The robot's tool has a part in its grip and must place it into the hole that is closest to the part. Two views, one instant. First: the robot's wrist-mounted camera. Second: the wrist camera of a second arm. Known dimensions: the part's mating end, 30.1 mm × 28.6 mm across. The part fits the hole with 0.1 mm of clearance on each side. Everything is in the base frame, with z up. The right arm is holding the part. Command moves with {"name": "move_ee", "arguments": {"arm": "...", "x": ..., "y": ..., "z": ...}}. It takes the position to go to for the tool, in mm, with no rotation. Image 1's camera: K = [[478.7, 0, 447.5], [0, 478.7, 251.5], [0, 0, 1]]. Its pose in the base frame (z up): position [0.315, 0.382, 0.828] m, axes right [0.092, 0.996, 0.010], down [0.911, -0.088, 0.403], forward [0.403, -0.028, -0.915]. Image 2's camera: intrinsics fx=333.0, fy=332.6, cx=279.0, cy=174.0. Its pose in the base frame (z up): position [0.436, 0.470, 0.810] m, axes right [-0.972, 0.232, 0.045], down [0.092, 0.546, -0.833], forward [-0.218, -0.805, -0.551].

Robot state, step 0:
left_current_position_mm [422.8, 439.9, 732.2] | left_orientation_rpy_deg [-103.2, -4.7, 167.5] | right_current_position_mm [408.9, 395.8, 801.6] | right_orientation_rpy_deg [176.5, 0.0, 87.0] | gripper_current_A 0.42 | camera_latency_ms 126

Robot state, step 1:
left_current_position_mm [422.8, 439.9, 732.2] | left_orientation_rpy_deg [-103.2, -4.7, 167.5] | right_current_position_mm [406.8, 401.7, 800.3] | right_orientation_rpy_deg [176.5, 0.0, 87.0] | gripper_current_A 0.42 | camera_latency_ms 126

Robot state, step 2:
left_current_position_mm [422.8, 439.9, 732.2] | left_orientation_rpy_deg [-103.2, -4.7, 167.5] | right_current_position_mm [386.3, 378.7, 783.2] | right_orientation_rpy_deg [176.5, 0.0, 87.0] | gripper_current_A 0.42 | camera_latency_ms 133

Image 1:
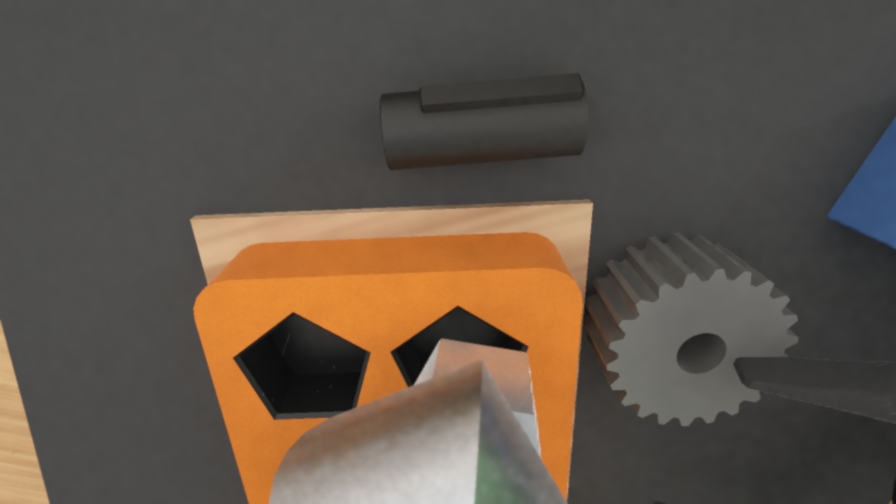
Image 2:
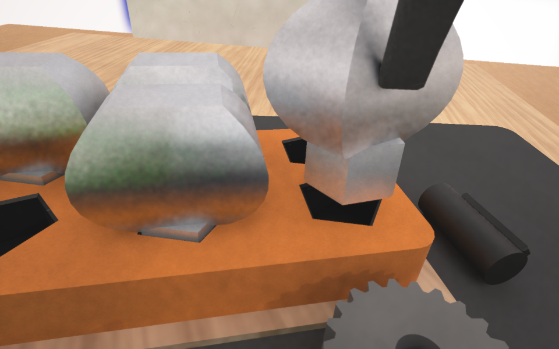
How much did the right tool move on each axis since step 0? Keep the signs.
[-22.6, -17.1, -18.4]
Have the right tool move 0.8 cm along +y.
{"name": "move_ee", "arguments": {"arm": "right", "x": 386.3, "y": 386.7, "z": 783.2}}
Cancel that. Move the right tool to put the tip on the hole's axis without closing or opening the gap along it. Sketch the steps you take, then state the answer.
Now at [386.3, 378.7, 783.2]
Move by [0.0, -3.0, 0.0]
x: 386.3 + 0.0 = 386.3
y: 378.7 - 3.0 = 375.7
z: 783.2 + 0.0 = 783.2
Answer: {"name": "move_ee", "arguments": {"arm": "right", "x": 386.3, "y": 375.7, "z": 783.2}}
